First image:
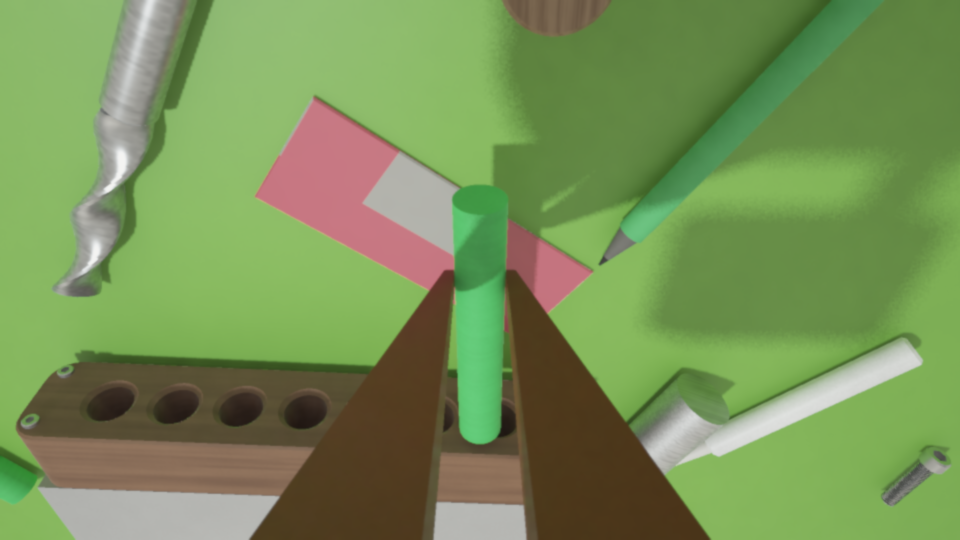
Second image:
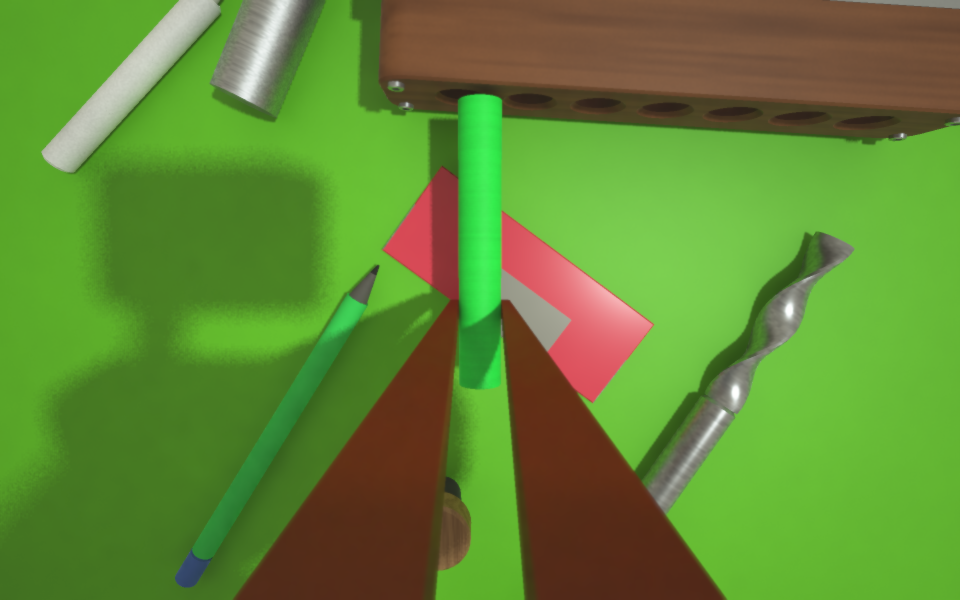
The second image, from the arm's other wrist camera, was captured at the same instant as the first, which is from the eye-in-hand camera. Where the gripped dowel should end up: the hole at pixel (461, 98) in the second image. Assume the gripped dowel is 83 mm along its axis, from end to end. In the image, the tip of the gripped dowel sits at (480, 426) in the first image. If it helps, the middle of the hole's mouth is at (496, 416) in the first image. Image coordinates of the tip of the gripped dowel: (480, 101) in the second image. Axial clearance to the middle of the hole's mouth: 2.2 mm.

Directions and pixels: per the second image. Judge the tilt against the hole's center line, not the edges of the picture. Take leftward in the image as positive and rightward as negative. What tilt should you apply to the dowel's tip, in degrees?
-3°
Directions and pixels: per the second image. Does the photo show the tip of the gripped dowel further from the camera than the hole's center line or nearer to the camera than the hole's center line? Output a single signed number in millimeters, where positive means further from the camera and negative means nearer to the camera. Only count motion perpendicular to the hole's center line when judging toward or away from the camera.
-5.6
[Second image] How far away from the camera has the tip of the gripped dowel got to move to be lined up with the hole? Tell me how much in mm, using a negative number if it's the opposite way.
5.6
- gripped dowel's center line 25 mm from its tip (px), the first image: (480, 372)
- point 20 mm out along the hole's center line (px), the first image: (501, 375)
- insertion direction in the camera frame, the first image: [-0.06, 0.77, 0.63]
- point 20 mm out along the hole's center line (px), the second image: (458, 166)
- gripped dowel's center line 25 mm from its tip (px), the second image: (480, 189)
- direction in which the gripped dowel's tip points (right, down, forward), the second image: [0.00, -1.00, -0.10]
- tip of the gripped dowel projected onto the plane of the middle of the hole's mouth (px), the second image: (480, 93)
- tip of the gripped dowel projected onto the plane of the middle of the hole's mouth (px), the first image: (479, 430)
